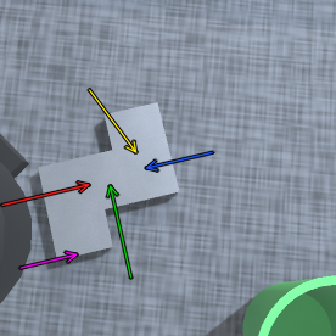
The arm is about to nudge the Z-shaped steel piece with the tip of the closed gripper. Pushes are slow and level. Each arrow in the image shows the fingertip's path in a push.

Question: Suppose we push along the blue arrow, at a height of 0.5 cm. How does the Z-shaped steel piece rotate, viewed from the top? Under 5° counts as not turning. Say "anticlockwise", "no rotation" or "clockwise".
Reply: no rotation
